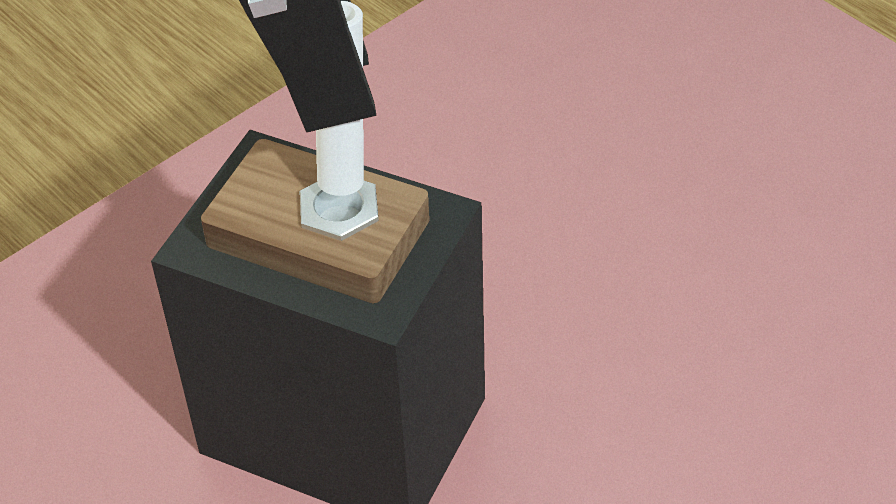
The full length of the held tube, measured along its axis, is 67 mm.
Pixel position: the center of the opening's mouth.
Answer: [338, 202]
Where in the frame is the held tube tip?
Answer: [340, 180]
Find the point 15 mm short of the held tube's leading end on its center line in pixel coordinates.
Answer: [339, 145]
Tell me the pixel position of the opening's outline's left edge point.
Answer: [314, 205]
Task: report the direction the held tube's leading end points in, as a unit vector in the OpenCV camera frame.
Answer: [-0.03, 0.75, 0.66]
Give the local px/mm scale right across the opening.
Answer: 3.0
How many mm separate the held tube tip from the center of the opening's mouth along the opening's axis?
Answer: 4.7 mm
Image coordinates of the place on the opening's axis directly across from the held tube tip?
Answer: [337, 193]
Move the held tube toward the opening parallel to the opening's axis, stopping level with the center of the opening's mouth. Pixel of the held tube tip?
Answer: [341, 190]
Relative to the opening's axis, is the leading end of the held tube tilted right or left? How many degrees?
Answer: 4.2 degrees left
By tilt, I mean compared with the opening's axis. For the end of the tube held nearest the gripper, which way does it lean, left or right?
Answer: right
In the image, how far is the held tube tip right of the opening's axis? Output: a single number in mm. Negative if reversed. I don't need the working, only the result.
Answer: 1.5
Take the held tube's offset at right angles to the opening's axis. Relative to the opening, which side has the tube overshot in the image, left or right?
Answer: Right
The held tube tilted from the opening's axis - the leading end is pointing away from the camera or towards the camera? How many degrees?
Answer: 7.0 degrees towards
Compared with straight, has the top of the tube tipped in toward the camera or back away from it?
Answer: It has tipped 7.0 degrees back away from the camera.
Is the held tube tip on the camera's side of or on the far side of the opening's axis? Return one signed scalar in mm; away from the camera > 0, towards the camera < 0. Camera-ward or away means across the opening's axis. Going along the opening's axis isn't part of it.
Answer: 5.5
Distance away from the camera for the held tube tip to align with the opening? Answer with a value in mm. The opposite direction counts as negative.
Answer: -5.5
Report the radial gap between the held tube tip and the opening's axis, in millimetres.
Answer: 5.7
